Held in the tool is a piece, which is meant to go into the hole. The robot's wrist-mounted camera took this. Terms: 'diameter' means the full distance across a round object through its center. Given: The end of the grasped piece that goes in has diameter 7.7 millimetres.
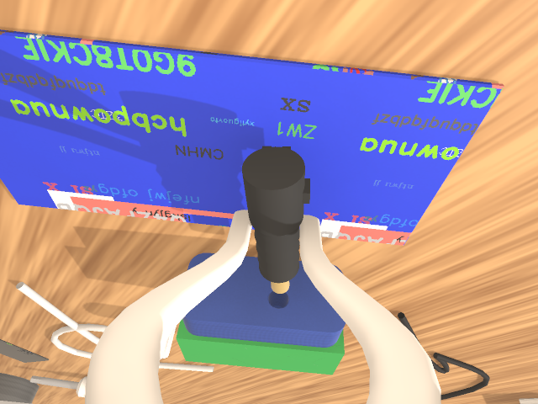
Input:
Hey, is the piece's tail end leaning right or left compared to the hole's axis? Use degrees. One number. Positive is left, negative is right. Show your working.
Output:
Tip at (280,285)
50 mm back along its center line: (275,207)
If it were straight, that would be at (289,208)
The difference has a component of 14.0 px left
At about 3.19 px/mm, that's 14.0 / 3.19 = 4.4 mm
Its tail end leans asin(4.4 / 50) = 5° that way, so its tip points right
Answer: 5
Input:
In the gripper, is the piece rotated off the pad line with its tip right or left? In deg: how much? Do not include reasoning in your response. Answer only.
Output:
right, 5°
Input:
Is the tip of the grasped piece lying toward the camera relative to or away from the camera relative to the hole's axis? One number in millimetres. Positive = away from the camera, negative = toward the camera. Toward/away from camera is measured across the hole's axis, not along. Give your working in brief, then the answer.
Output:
Tip at (280,285), hole at (278,298)
Gap along the axis ≈ 8.3 mm
Pushed straight in, it lands at (279,294)
Its miss has a component of 3.3 px away from the camera
Scale that way ≈ 2.13 px/mm
Offset = 3.3 / 2.13 = 1.5 mm
Answer: 1.5
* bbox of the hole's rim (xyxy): [268, 288, 288, 307]
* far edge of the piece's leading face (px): (281,277)
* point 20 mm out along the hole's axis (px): (281,274)
